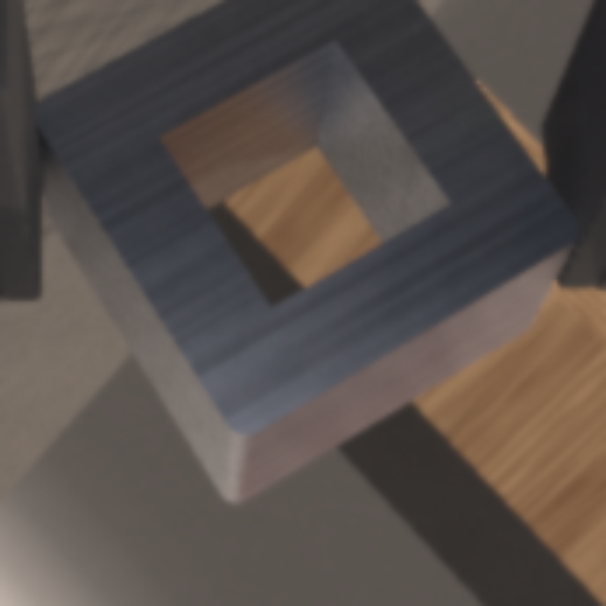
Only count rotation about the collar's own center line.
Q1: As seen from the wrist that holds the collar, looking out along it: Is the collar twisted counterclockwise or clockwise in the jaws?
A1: counterclockwise
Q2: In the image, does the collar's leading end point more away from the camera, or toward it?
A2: away
